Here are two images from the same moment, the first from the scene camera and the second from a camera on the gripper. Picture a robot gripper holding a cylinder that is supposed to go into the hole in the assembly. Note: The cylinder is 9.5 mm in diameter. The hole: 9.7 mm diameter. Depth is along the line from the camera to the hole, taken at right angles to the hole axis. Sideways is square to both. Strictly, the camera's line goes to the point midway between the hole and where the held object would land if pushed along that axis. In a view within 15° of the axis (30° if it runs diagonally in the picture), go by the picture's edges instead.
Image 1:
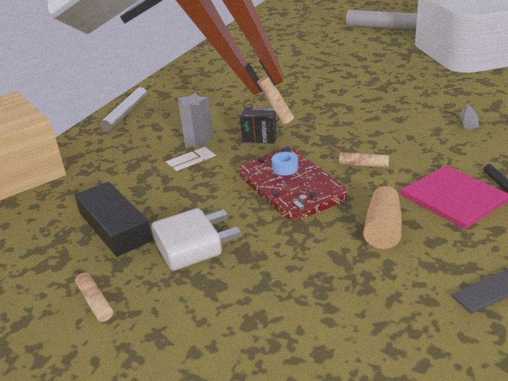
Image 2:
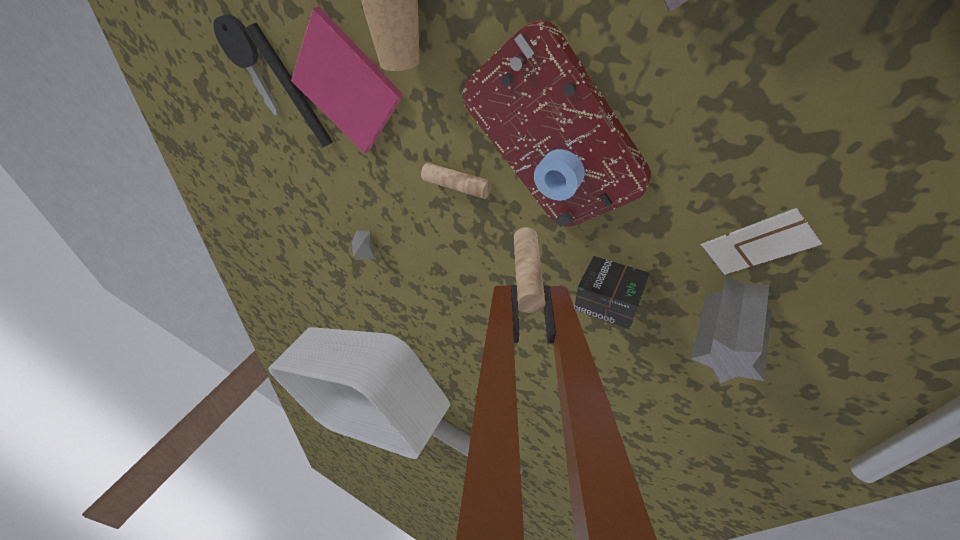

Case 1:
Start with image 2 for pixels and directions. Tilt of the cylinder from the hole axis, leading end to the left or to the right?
Left

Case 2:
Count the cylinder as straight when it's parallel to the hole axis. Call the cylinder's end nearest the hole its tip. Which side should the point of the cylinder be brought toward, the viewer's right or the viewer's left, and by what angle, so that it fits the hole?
The viewer's right, 23.8°

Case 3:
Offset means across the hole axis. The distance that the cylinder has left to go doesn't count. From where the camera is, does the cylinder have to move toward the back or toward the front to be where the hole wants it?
front

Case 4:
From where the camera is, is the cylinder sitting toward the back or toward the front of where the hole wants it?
back

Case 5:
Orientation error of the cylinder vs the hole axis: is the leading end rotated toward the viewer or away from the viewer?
Away

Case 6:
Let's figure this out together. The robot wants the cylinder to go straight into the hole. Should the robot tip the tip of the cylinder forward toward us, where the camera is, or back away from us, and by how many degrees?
Forward toward us, 13.8 degrees.
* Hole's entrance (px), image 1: (284, 158)
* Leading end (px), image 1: (288, 120)
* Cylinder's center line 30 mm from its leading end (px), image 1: (267, 86)
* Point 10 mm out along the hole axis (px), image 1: (284, 146)
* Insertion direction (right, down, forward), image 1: [0.07, 0.84, 0.55]
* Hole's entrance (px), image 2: (555, 180)
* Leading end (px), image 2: (525, 236)
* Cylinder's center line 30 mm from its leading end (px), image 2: (530, 289)
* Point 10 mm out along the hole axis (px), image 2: (546, 193)
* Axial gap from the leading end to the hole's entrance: 25.8 mm
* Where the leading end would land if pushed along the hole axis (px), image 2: (549, 202)
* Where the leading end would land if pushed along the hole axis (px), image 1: (289, 150)

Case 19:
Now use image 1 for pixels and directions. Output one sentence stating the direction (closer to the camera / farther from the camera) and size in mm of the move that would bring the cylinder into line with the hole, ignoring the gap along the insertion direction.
Move it 11.1 mm closer to the camera.

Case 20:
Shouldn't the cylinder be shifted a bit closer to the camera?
Yes
